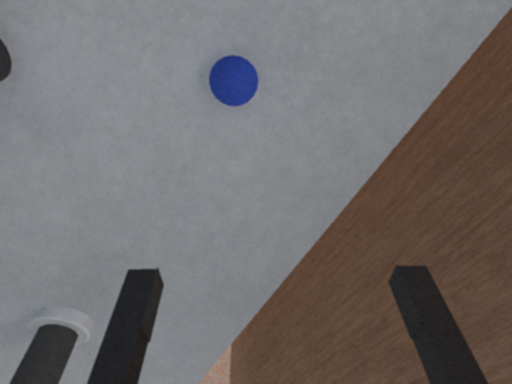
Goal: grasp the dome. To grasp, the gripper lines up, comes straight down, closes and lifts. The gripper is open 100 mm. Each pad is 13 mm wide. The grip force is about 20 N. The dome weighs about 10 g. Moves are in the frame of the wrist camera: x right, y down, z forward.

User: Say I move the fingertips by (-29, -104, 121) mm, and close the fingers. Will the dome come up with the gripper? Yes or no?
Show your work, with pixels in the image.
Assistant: Open fingertips: (171, 109) and (293, 108)
Their height above the table: 12 mm
Way in: clear.
The fingers overlap it by 4 mm from their tips.
They meet a corner or a slope.
That's too steep for friction to hold.
Answer: No

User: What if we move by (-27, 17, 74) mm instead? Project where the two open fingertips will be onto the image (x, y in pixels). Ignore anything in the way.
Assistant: (155, 271) and (304, 270)

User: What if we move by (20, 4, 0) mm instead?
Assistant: (206, 285) and (436, 282)

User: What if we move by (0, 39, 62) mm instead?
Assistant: (191, 310) and (349, 308)

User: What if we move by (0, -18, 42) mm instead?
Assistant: (183, 224) and (359, 222)
